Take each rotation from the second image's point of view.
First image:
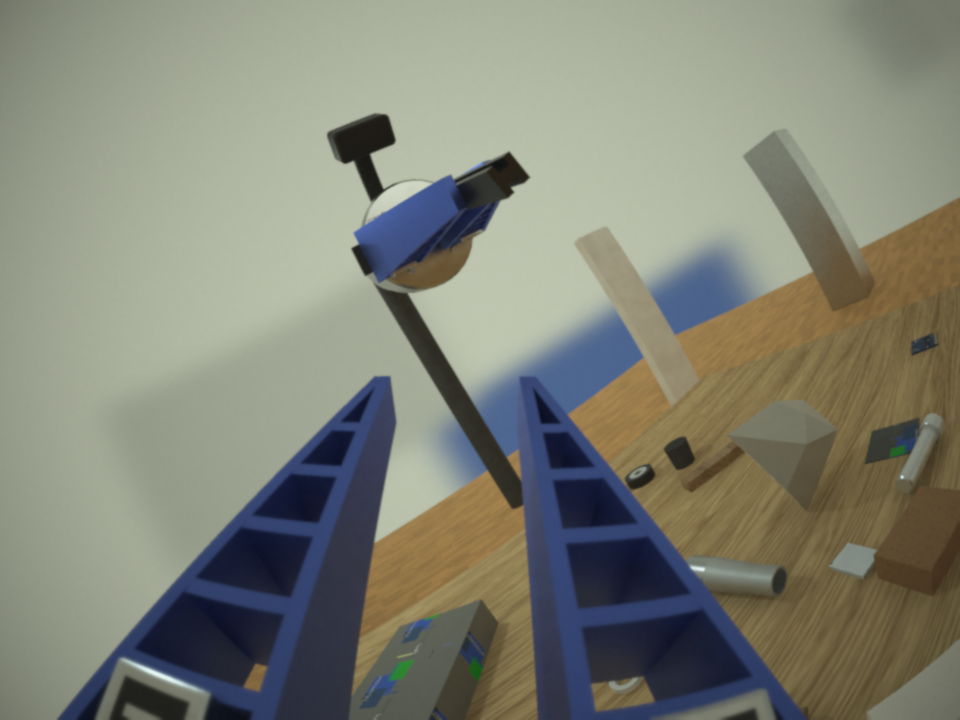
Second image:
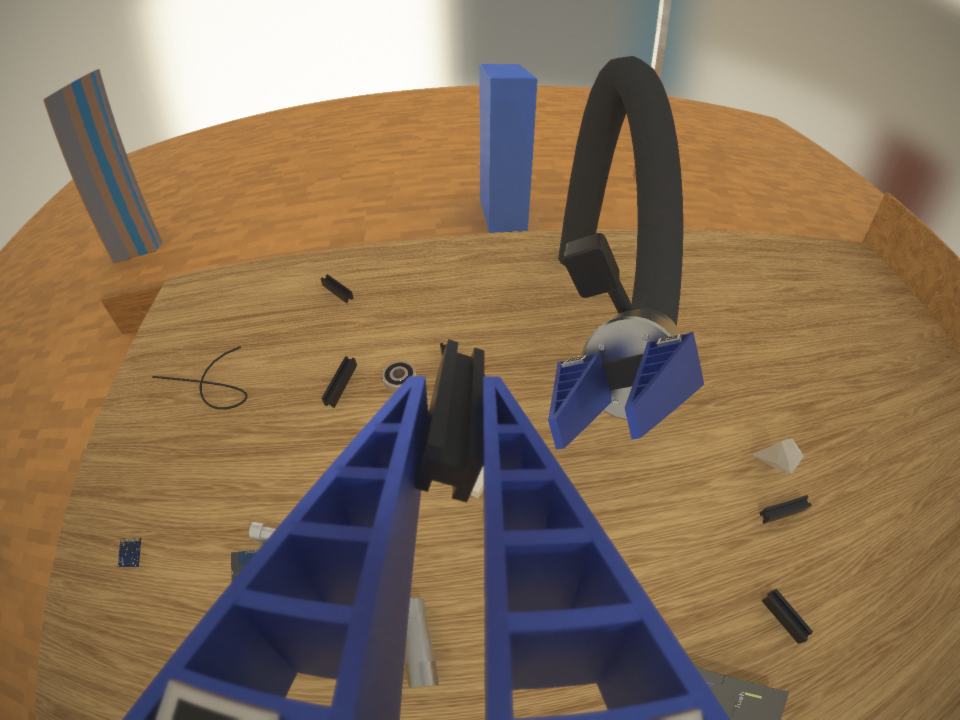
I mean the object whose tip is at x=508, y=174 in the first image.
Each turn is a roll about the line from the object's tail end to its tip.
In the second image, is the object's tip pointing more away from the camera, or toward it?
Away
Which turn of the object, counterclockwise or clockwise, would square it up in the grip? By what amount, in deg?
Counterclockwise, 19°
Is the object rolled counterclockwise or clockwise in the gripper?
Clockwise
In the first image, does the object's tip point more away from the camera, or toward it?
Toward
